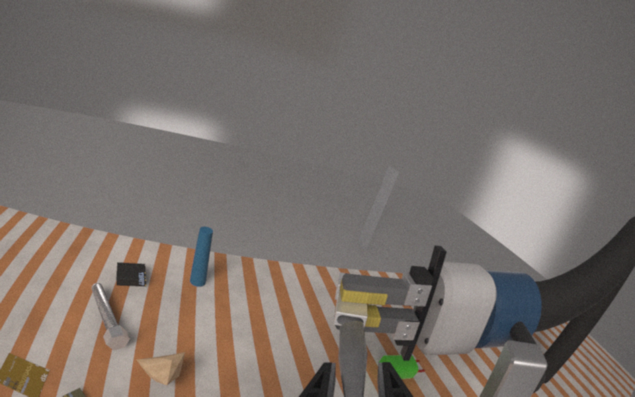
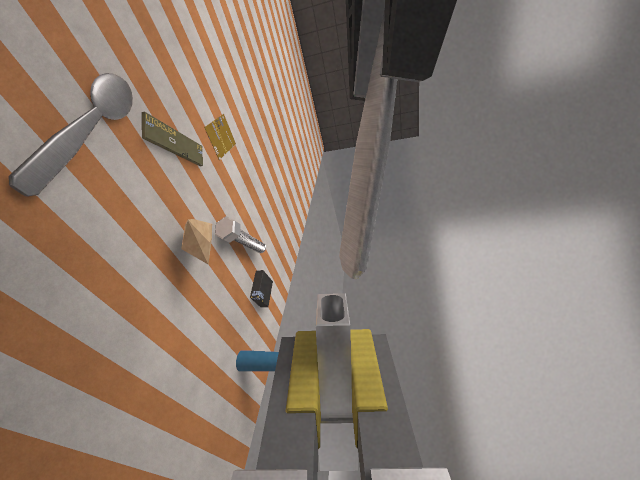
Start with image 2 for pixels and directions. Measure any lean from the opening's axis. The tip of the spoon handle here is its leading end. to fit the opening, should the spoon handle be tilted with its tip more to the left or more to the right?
right
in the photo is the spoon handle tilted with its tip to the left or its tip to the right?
left
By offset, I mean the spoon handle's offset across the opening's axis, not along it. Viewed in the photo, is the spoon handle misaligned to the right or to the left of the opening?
Right
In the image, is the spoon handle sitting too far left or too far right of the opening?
Right
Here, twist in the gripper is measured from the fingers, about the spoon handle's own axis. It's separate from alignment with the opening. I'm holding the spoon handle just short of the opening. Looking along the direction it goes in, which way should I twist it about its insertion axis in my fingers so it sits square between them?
Clockwise
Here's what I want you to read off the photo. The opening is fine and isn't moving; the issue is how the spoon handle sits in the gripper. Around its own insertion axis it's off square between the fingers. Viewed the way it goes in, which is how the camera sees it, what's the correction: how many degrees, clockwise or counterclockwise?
10 degrees clockwise
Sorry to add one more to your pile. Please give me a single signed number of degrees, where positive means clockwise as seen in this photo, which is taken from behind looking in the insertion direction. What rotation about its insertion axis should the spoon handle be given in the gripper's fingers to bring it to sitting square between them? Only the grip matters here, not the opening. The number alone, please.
10
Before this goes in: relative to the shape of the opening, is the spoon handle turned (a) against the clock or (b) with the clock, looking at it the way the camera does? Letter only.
a
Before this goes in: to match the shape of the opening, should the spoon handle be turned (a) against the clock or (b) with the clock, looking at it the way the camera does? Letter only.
b
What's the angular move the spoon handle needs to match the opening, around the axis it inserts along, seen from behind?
21 degrees clockwise
